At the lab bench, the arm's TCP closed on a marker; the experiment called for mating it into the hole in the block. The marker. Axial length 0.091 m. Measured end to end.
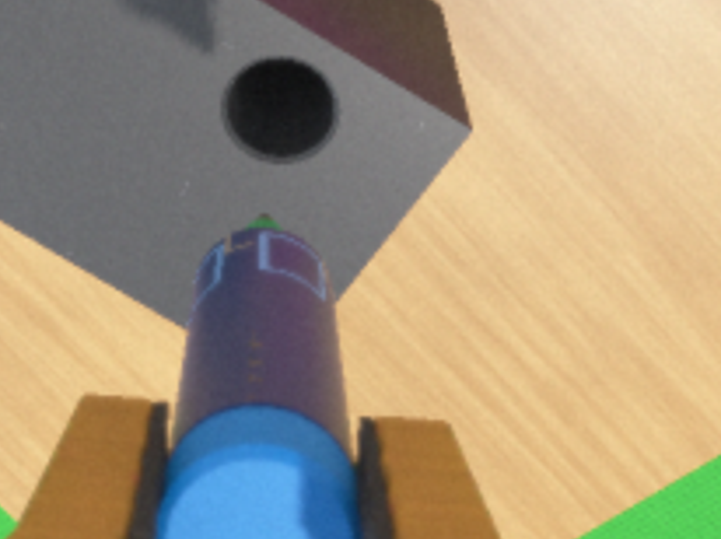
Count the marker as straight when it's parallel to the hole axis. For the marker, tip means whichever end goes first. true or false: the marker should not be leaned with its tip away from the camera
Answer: true
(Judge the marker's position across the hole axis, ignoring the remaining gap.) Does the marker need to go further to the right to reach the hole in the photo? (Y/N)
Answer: Y
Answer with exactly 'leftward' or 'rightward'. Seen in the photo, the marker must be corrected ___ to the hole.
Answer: rightward
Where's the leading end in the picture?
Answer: (264, 219)
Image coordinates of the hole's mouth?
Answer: (280, 110)
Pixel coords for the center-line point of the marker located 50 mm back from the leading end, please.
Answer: (262, 353)
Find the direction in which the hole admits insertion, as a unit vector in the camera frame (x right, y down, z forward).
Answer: [0.12, -0.34, 0.93]
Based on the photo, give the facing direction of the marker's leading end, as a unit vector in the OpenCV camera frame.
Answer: [0.09, -0.16, 0.98]
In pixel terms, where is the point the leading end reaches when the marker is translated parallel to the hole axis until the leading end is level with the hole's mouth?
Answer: (273, 108)
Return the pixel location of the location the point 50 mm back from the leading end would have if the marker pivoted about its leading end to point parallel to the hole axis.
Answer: (247, 419)
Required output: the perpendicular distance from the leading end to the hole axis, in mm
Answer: 1.3 mm
